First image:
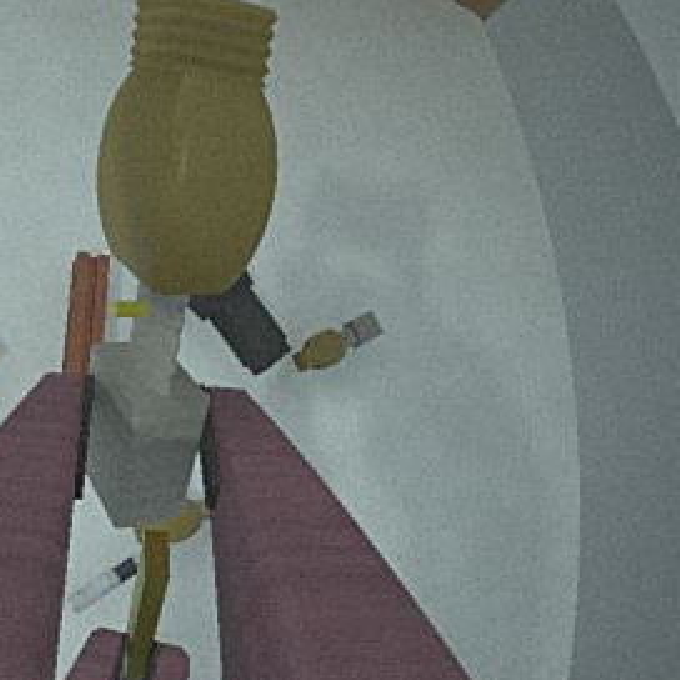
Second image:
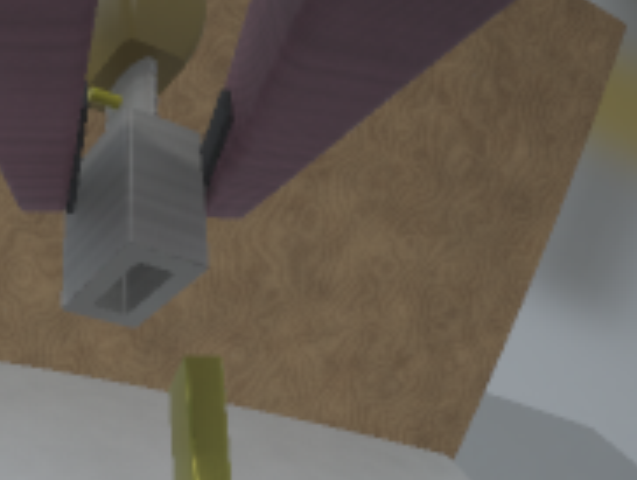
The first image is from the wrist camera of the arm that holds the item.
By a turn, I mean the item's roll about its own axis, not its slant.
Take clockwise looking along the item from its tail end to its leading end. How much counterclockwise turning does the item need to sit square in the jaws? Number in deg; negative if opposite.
-22.4

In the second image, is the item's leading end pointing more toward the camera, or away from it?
Toward
